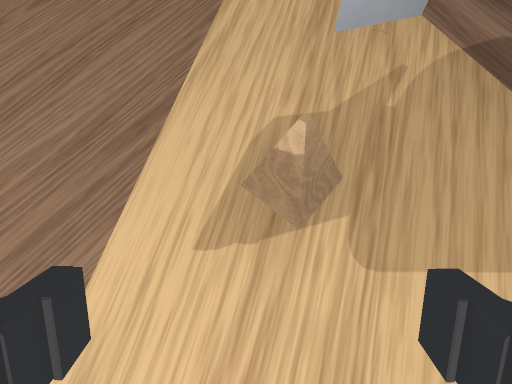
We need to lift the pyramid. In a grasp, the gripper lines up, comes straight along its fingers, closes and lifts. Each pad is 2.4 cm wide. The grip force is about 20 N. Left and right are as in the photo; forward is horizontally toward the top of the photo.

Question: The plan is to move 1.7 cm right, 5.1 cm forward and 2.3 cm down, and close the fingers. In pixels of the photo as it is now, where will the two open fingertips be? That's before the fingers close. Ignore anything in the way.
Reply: [176, 185] and [415, 186]

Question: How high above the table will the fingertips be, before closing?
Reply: 1.4 cm

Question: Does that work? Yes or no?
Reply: No

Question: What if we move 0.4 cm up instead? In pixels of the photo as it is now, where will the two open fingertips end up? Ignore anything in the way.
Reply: [81, 301] and [427, 303]

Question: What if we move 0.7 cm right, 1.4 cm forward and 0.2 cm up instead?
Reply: [116, 256] and [437, 258]
